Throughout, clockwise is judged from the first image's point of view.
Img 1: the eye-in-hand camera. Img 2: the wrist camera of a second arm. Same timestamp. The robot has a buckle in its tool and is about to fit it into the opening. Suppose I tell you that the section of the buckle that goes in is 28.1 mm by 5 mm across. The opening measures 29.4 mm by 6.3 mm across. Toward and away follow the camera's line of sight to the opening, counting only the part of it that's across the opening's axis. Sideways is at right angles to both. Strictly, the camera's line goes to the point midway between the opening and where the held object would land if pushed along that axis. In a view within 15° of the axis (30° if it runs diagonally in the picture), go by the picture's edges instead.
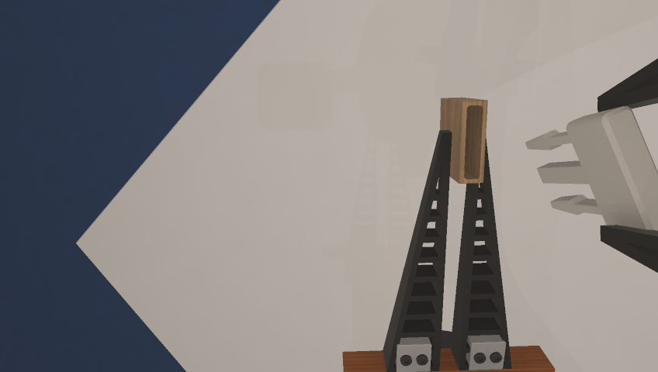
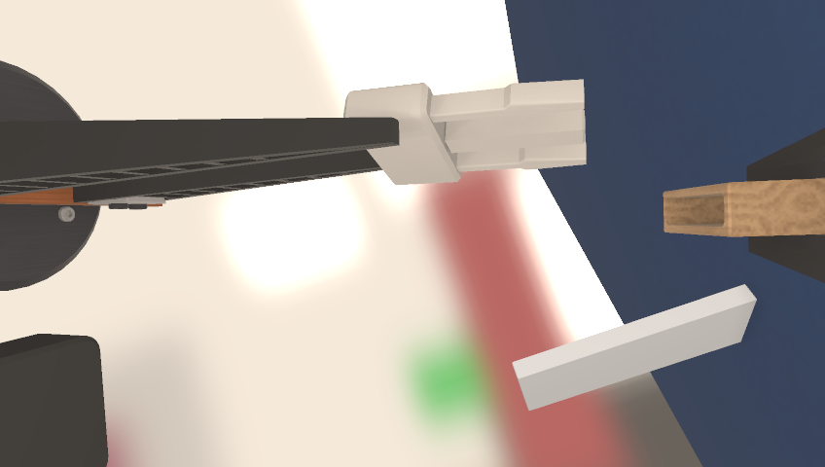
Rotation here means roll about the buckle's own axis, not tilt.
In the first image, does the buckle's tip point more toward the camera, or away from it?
away
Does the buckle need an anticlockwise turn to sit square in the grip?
no
